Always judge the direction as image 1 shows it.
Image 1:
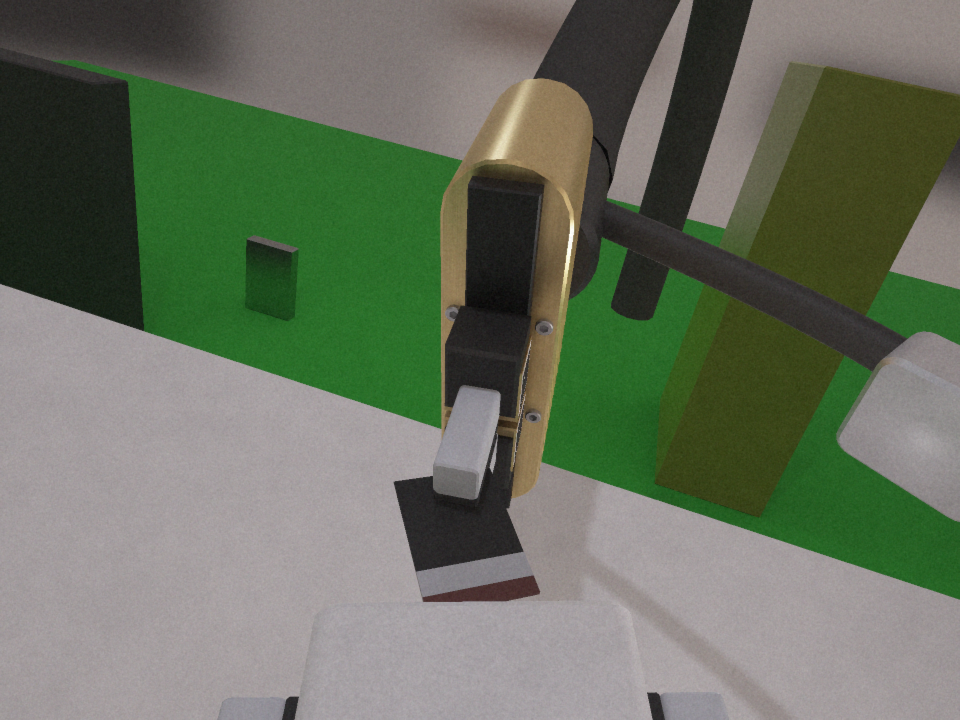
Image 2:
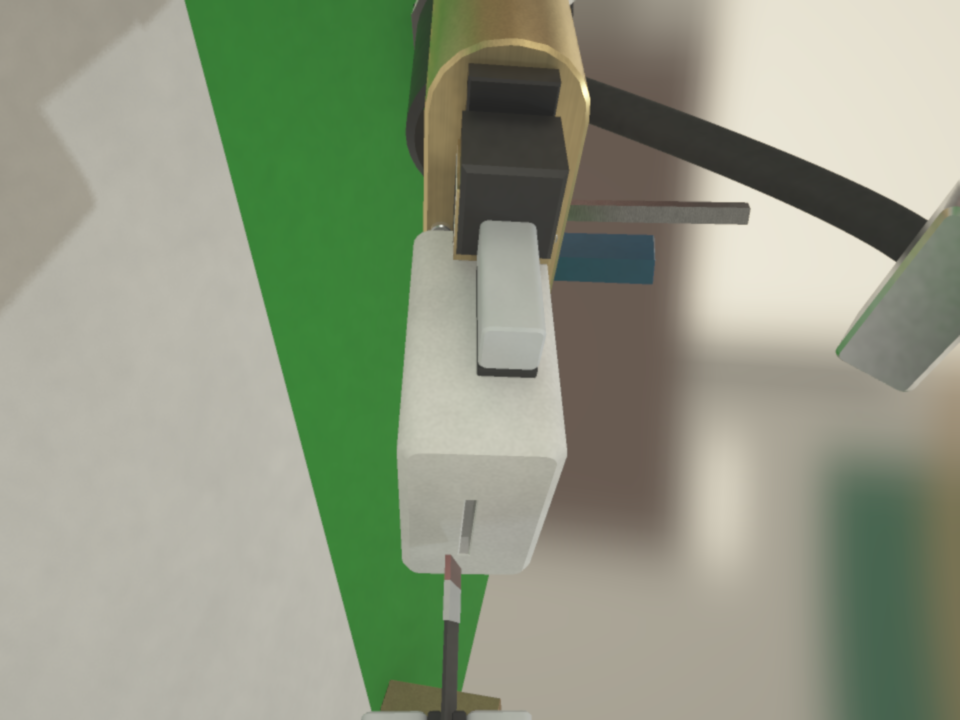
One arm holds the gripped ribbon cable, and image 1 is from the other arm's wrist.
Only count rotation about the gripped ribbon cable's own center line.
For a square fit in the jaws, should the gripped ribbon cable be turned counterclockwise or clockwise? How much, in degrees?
5° counterclockwise

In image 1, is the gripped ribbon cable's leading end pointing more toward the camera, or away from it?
Toward
